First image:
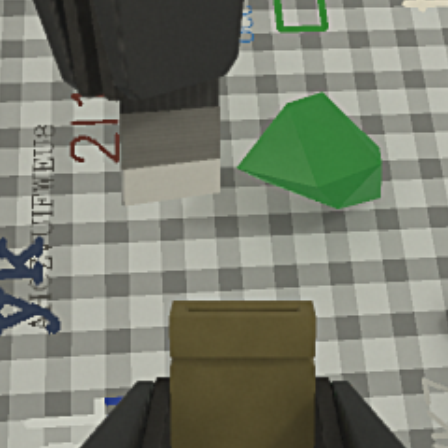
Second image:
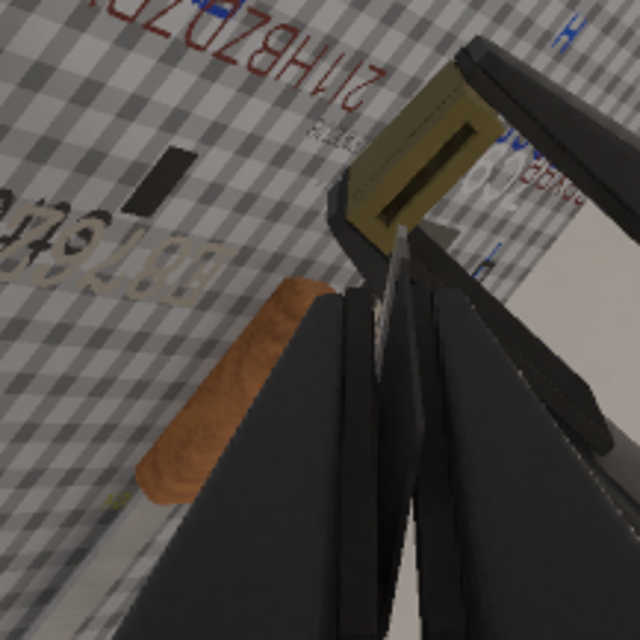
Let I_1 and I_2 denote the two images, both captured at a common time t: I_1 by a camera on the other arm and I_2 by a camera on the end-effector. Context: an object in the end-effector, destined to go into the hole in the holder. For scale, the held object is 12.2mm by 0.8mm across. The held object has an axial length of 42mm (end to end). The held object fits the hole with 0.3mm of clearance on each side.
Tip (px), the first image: (172, 198)
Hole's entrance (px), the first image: (242, 308)
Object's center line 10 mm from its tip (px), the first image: (171, 109)
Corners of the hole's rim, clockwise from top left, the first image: (188, 306), (296, 306), (297, 310), (187, 310)
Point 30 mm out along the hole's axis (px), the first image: (242, 52)
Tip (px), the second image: (389, 293)
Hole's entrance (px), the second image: (426, 174)
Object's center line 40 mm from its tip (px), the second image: (401, 512)
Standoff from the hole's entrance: 14 mm
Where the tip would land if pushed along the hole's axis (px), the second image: (387, 247)
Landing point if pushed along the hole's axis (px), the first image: (174, 315)
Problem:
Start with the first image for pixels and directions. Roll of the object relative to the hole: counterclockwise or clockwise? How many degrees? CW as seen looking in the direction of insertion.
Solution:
Counterclockwise, 33°
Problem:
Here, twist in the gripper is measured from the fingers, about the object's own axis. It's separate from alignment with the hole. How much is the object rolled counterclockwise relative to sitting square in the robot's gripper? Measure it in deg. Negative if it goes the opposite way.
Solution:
-12
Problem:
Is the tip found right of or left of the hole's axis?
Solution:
Left
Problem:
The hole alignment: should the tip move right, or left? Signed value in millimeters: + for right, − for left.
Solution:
8
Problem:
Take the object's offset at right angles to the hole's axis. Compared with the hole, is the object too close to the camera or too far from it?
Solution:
Too close
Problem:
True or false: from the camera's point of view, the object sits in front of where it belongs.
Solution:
True
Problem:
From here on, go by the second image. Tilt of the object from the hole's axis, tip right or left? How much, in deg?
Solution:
0°
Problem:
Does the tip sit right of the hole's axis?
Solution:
No
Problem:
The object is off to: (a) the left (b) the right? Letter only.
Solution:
a
